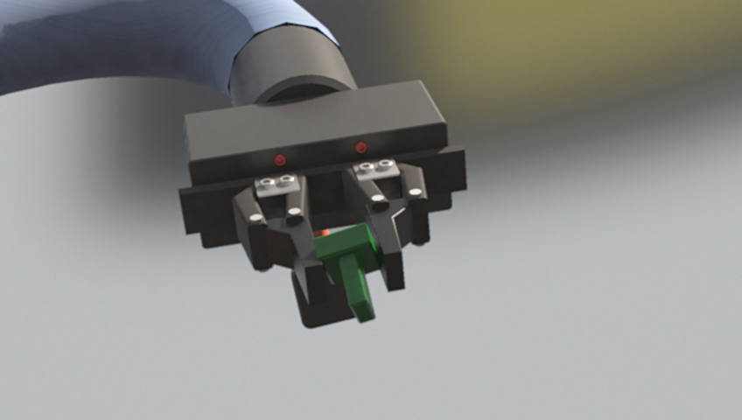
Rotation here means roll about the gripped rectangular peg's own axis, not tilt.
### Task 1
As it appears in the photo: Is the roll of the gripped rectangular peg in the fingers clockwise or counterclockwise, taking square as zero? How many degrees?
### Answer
14 degrees counterclockwise
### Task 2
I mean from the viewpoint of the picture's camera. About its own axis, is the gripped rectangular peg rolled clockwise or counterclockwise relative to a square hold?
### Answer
counterclockwise
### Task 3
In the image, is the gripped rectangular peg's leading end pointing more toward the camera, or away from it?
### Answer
toward
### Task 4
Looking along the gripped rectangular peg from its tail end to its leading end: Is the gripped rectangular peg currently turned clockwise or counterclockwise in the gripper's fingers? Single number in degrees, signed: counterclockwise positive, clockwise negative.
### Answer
-14
